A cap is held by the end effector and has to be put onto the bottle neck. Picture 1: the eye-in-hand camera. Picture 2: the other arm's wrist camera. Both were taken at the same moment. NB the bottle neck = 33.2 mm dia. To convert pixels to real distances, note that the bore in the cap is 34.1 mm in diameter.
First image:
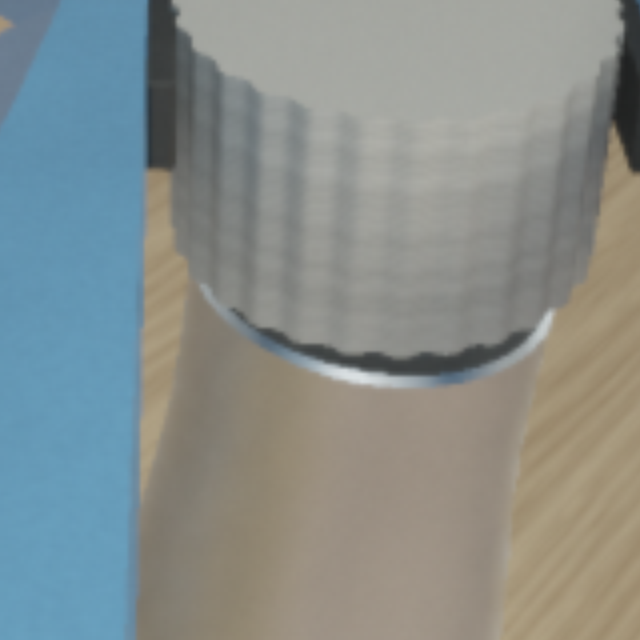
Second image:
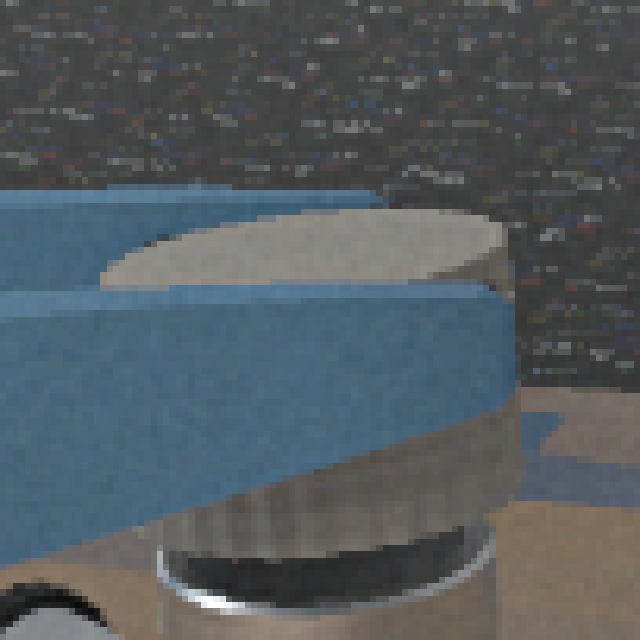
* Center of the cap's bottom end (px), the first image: (380, 222)
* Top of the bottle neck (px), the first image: (373, 263)
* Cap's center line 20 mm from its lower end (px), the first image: (394, 29)
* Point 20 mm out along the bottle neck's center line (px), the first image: (408, 74)
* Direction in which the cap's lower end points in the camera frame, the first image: [-0.01, 0.87, 0.50]
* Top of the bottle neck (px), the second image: (324, 541)
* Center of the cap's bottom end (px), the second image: (326, 498)
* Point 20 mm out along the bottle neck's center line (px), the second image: (311, 336)
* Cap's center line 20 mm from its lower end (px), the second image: (306, 285)
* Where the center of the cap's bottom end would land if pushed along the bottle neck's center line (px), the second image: (329, 541)
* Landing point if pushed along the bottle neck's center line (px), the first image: (373, 260)
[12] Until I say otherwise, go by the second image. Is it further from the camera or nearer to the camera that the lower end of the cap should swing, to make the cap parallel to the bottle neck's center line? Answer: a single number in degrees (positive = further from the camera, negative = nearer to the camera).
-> 5
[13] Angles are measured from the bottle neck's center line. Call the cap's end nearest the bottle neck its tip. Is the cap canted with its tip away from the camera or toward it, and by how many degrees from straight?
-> Tip toward the camera, 5°
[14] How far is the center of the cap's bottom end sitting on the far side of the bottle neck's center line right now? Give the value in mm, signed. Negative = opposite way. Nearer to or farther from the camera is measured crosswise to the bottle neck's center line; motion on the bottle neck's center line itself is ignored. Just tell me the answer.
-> 0
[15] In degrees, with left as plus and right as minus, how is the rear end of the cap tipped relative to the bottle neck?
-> +2°
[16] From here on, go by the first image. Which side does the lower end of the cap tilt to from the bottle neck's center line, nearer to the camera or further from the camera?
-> Further
